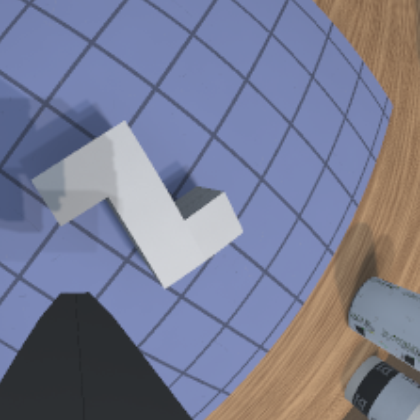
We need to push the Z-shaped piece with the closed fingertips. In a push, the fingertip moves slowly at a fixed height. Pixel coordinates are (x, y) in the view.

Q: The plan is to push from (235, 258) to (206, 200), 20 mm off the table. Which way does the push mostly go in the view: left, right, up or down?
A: up

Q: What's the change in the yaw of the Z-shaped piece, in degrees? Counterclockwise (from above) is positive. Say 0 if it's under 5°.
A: 19
